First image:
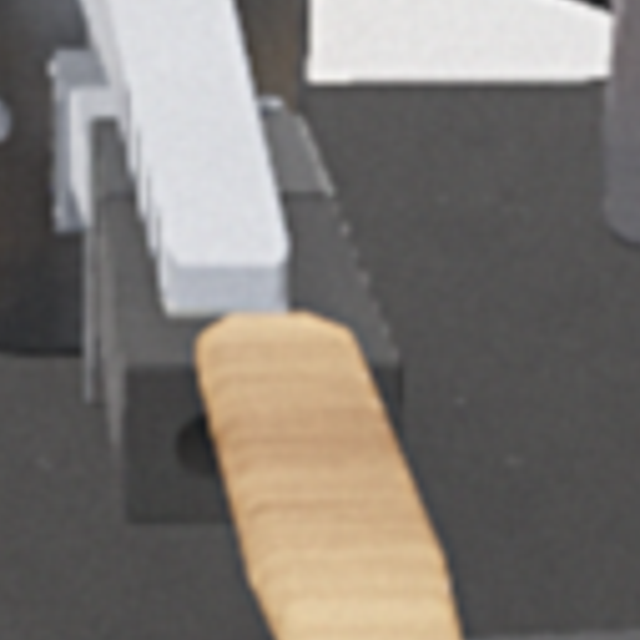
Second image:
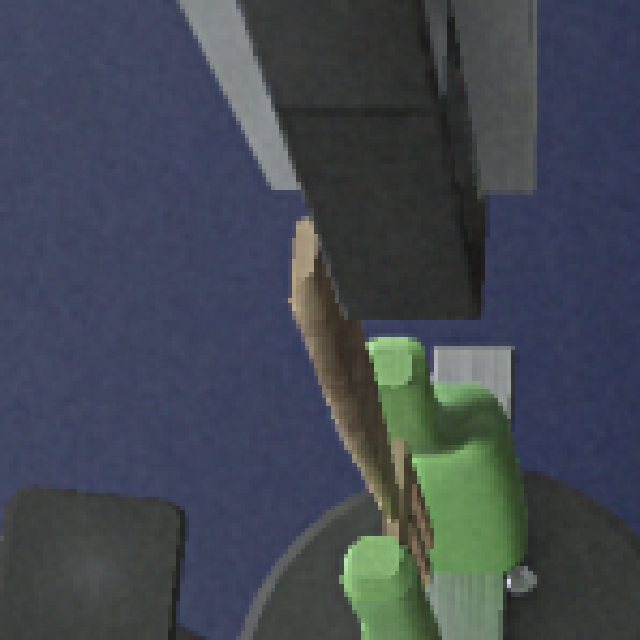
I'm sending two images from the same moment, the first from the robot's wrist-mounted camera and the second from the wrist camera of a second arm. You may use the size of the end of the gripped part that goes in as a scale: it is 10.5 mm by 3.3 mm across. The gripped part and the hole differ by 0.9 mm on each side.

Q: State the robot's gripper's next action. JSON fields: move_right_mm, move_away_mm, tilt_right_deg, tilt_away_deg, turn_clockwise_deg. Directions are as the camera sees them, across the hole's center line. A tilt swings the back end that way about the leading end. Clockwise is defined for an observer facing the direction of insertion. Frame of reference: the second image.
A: {"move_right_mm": 10.6, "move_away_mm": -4.1, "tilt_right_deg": 0, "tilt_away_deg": 1, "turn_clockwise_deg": 0}
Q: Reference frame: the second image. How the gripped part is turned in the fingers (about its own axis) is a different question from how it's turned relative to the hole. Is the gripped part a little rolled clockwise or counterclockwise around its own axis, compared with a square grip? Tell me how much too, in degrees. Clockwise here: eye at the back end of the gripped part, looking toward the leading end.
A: 0°
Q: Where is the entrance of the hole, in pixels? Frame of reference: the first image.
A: (261, 445)
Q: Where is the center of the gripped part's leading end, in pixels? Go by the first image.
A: (268, 328)
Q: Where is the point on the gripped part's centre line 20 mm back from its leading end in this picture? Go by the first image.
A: (308, 450)
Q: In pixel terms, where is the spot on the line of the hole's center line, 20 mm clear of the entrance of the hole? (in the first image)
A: (294, 573)
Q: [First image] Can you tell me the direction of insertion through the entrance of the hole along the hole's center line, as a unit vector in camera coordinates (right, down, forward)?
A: [-0.03, -0.33, 0.94]
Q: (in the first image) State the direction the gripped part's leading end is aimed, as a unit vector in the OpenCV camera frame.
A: [-0.04, -0.33, 0.94]
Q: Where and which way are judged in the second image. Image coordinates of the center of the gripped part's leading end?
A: (304, 247)
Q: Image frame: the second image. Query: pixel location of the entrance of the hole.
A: (418, 222)
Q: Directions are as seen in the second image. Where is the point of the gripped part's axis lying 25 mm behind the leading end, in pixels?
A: (342, 357)
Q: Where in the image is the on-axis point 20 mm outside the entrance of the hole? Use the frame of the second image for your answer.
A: (439, 314)
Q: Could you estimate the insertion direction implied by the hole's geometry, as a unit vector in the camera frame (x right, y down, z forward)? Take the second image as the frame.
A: [0.01, -0.41, -0.91]
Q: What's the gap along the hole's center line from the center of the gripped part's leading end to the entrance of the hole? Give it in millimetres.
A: 6.4 mm
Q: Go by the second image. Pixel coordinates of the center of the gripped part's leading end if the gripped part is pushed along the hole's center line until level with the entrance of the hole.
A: (293, 216)
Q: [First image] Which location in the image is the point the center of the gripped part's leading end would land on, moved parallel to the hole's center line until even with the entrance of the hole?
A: (258, 294)
